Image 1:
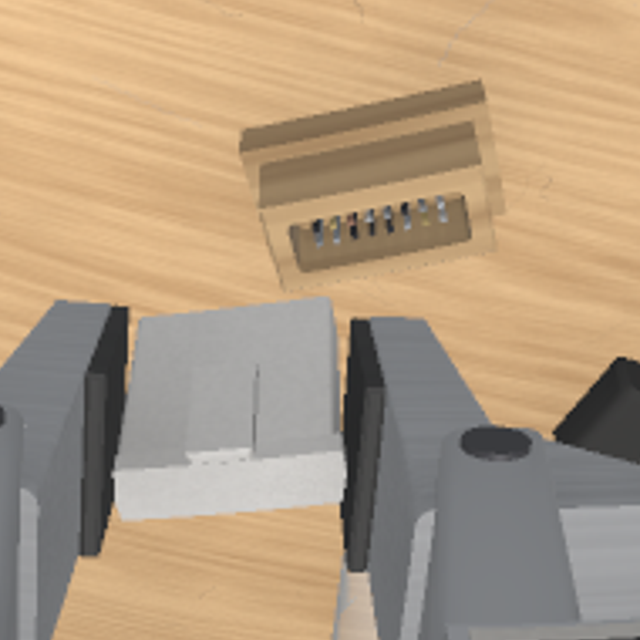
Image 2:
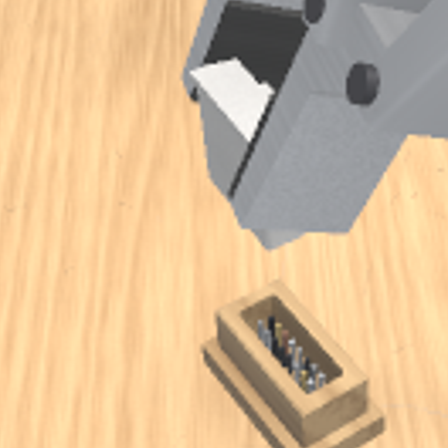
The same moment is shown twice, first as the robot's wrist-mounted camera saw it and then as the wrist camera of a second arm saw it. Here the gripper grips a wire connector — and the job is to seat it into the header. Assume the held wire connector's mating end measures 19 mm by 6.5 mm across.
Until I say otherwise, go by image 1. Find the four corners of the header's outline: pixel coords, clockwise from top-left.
(285, 225), (463, 190), (473, 240), (299, 274)
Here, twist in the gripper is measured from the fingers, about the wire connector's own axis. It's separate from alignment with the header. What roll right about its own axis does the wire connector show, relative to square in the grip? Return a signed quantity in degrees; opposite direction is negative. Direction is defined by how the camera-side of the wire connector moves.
-13.0
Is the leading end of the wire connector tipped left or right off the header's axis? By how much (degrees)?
0.2° left
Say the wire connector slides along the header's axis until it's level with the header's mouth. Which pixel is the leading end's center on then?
(245, 232)
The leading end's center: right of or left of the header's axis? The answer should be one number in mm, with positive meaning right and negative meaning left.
-15
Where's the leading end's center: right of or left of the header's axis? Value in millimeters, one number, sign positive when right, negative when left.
-15
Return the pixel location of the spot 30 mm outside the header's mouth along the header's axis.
(395, 431)
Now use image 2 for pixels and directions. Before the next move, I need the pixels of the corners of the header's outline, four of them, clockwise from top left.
(236, 312), (274, 293), (345, 373), (307, 395)
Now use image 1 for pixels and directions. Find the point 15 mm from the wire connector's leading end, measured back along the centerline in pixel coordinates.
(231, 440)
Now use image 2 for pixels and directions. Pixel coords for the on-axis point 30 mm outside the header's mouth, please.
(285, 205)
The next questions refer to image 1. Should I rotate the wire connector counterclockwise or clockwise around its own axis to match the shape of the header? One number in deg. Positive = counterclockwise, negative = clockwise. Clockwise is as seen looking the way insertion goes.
3.4
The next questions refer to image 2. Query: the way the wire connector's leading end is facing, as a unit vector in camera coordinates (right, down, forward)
[-0.03, 0.69, 0.73]
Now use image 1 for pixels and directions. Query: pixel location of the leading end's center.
(238, 329)
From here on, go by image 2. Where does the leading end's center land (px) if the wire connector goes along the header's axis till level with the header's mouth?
(260, 275)
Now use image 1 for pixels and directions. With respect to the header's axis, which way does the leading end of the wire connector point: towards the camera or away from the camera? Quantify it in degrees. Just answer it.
1.5° towards
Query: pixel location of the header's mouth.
(380, 233)
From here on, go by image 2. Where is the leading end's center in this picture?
(255, 205)
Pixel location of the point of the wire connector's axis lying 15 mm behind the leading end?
(248, 133)
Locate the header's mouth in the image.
(290, 342)
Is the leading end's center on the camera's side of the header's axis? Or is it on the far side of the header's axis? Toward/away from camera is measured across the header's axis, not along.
far side
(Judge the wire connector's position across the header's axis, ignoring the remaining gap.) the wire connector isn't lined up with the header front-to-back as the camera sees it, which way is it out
back, away from the camera
